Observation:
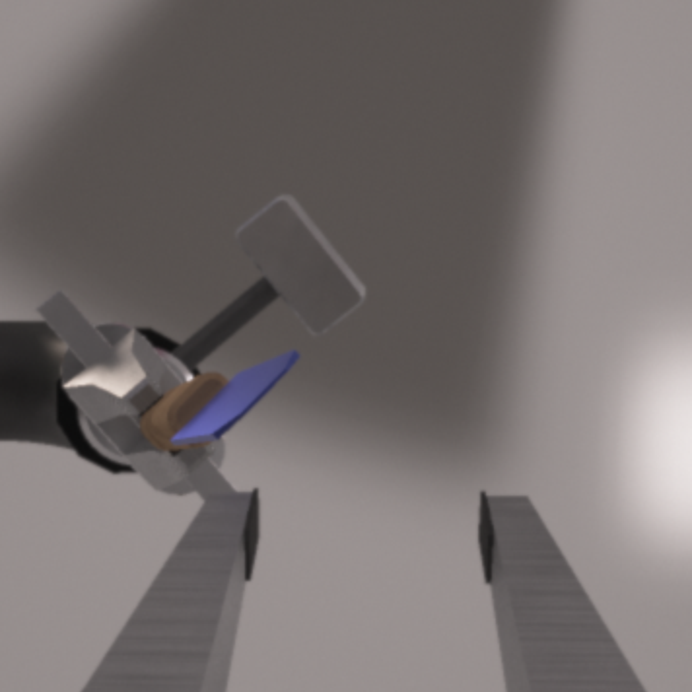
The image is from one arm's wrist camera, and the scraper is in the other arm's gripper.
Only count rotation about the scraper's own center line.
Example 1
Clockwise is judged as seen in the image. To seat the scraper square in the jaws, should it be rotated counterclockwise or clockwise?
clockwise
